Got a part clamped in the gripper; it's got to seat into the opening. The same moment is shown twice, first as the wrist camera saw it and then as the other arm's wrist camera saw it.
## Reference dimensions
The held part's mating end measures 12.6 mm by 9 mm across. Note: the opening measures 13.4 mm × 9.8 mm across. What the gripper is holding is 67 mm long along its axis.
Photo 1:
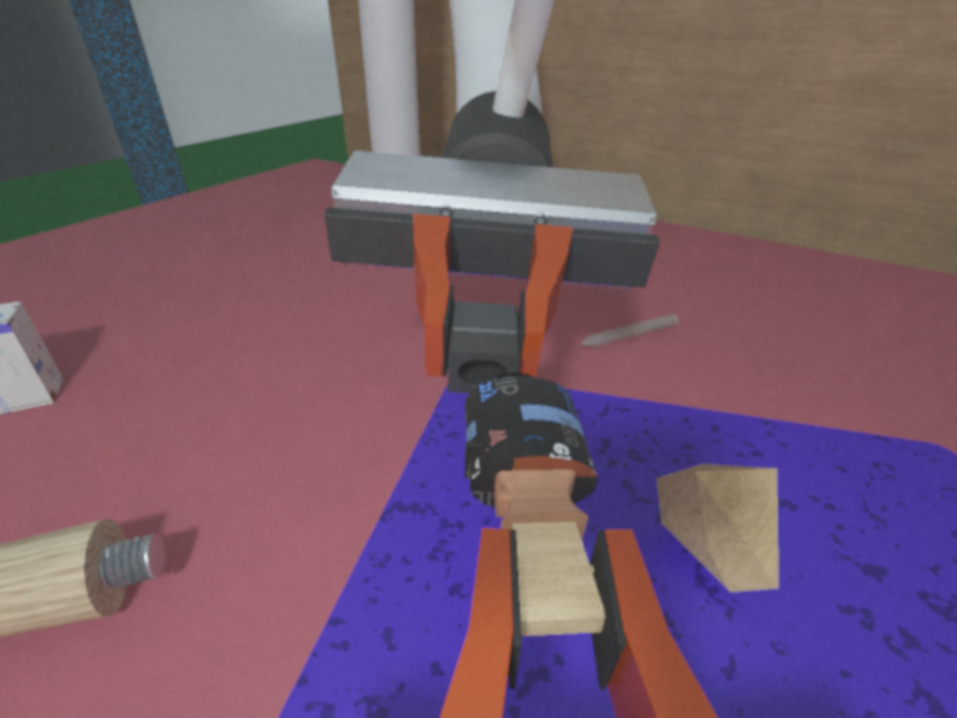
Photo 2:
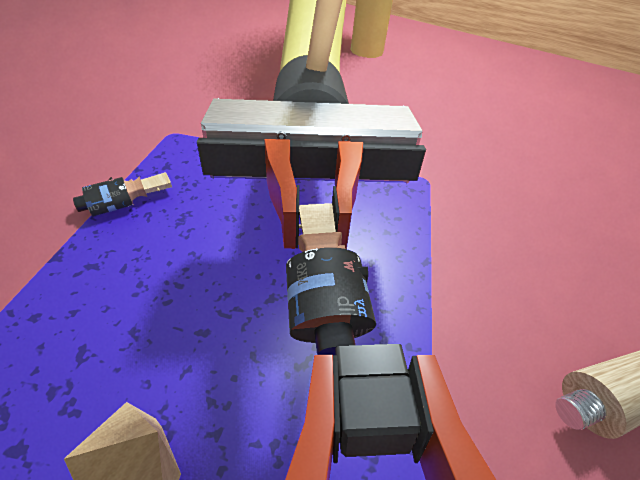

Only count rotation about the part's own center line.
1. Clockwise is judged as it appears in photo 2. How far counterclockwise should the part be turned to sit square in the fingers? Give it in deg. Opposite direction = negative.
-2
